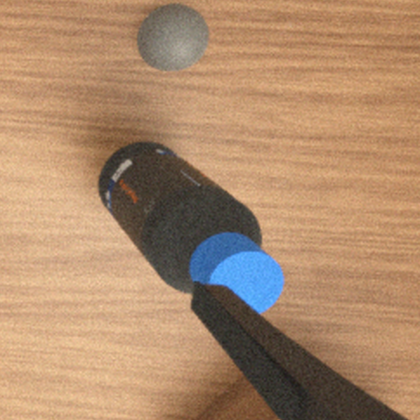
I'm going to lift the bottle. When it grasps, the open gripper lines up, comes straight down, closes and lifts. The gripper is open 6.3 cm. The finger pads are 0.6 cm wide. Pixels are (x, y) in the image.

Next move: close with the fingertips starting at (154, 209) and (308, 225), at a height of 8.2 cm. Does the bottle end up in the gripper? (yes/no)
no
